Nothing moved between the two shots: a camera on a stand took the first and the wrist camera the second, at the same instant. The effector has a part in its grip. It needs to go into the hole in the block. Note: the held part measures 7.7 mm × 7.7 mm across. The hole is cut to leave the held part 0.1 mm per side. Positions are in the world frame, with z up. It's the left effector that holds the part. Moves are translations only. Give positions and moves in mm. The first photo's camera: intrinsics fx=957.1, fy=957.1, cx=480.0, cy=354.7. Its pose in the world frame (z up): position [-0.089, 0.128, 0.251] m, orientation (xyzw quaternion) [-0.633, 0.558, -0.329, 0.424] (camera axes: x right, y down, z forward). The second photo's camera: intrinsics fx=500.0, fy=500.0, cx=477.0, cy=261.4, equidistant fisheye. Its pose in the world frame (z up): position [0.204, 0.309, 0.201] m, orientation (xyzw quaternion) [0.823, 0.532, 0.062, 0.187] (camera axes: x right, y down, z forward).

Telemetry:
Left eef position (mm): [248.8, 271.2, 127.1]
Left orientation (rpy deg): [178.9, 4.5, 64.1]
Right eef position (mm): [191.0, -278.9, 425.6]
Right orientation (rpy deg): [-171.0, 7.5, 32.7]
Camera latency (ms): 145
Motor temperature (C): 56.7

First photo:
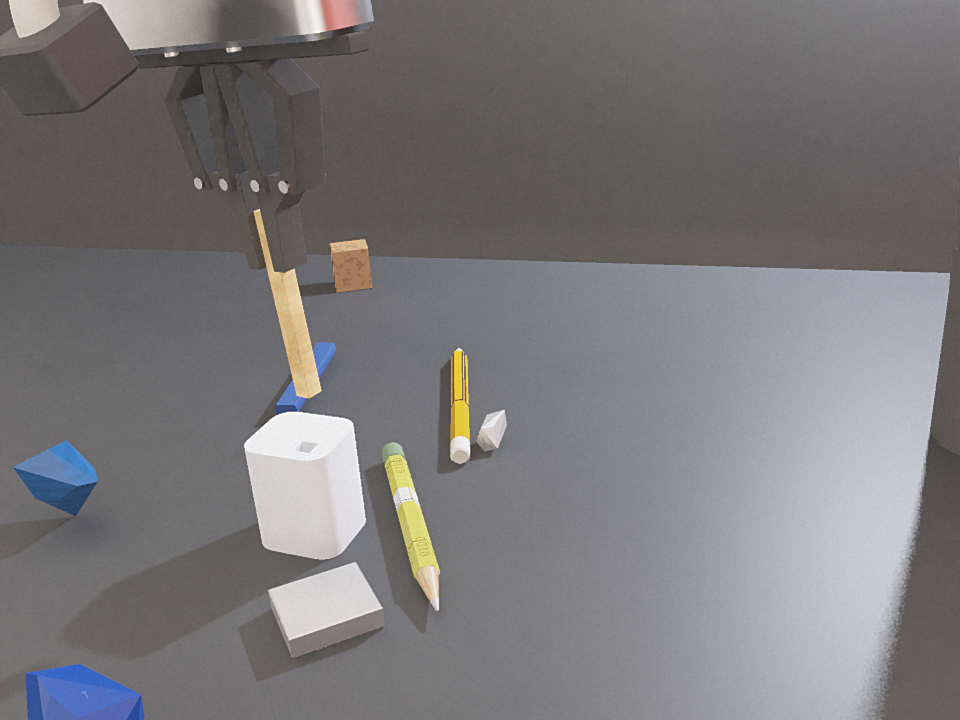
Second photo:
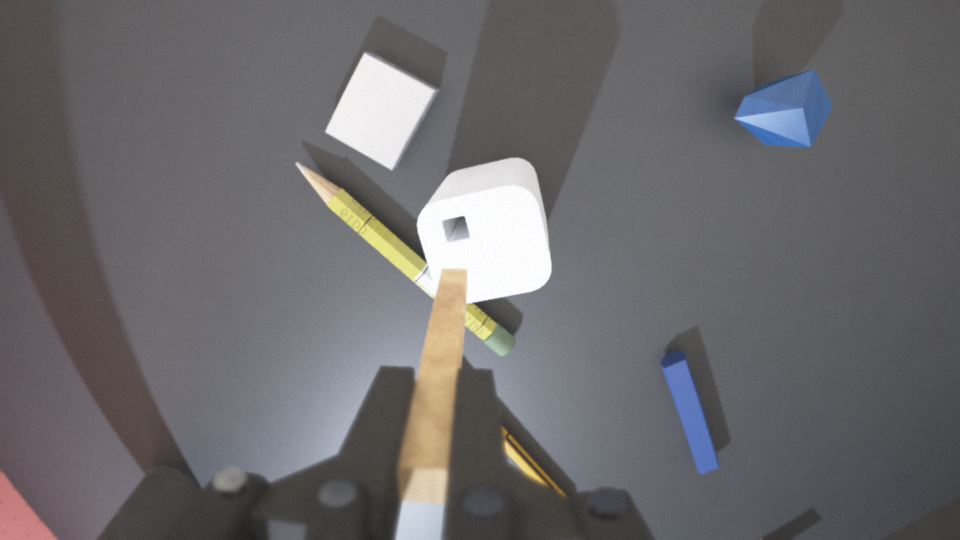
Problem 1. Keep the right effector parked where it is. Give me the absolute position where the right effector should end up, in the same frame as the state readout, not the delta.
[191.0, -278.9, 425.6]
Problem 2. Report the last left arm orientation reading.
[178.9, 4.5, 64.1]
